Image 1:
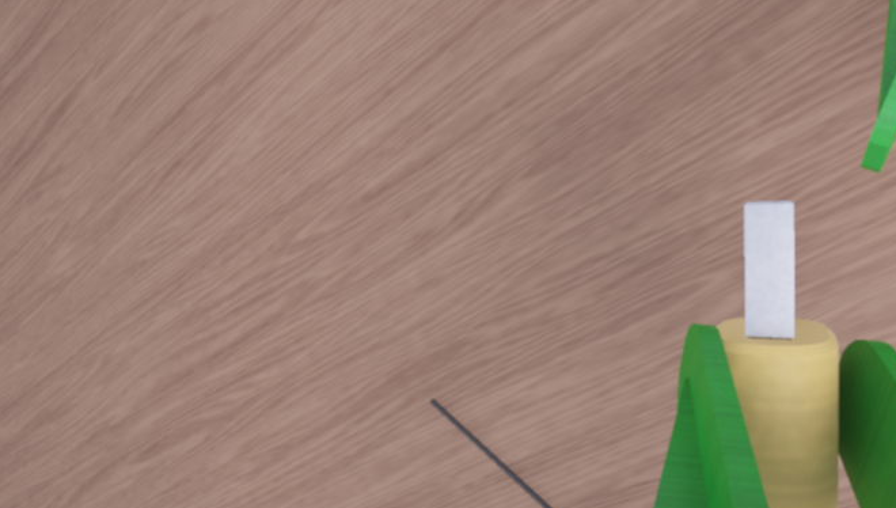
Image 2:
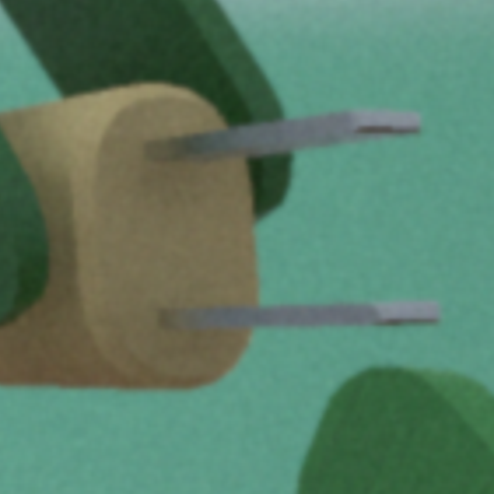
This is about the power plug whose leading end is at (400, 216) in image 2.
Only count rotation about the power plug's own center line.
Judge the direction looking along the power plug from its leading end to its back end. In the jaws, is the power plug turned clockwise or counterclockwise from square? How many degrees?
Clockwise, 17 degrees
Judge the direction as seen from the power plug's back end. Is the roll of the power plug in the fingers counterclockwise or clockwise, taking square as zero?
Counterclockwise
